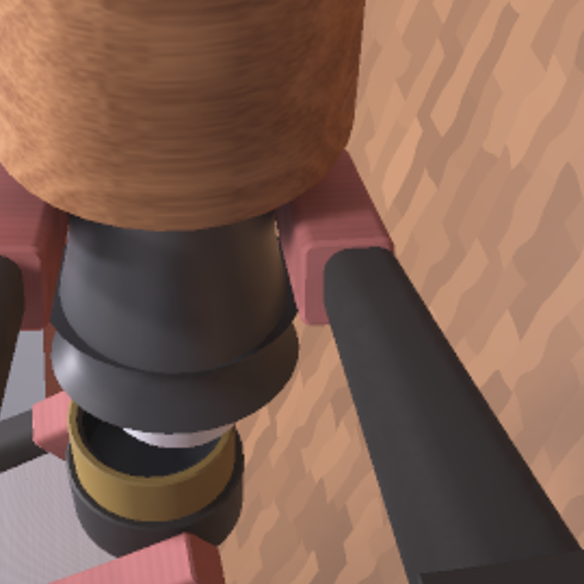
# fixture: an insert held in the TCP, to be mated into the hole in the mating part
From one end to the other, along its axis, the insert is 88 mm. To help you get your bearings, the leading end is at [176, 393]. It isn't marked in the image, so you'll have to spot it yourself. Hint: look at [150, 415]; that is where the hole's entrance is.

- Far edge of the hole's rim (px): [147, 362]
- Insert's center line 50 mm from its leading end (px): [169, 142]
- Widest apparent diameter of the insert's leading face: 136 px
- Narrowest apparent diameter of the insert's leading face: 105 px
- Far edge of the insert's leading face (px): [172, 343]
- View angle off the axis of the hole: 33°
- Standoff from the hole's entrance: 11.2 mm
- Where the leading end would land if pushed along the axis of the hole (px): [179, 432]
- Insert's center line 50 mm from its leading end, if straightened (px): [163, 152]
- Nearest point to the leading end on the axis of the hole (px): [147, 375]

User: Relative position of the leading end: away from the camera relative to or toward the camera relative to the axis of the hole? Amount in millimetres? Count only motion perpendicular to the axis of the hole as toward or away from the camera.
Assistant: Toward, 3.6 mm

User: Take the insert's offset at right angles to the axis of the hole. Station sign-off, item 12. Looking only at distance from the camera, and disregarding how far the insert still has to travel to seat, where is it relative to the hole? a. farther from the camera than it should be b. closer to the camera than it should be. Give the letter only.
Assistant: b

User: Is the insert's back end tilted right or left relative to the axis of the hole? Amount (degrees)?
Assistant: Right, 1°

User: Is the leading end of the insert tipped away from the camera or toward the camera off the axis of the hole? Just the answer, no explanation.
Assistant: Toward

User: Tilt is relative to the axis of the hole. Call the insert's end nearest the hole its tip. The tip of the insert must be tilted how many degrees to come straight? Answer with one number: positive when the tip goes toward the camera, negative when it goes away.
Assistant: -2°
